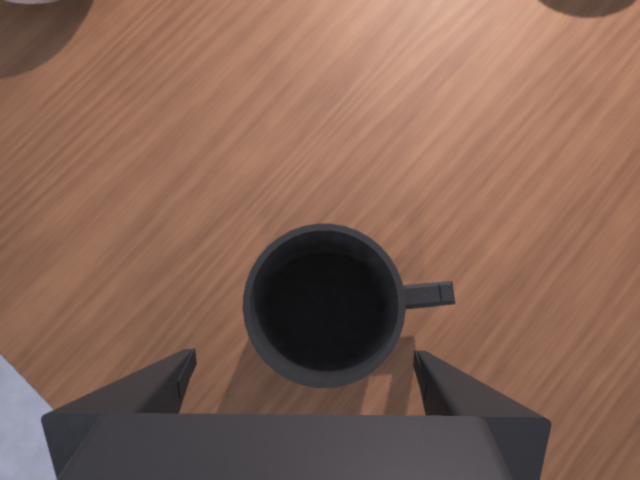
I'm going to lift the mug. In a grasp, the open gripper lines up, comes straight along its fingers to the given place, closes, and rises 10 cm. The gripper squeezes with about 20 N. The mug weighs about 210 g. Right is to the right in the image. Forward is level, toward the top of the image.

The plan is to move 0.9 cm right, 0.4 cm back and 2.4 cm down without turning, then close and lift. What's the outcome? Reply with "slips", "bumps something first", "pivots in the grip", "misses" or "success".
slips

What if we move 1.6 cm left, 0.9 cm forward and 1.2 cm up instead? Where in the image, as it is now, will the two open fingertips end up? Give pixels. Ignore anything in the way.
(149, 336) and (378, 337)

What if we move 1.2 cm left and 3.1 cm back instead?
(162, 432) and (386, 434)
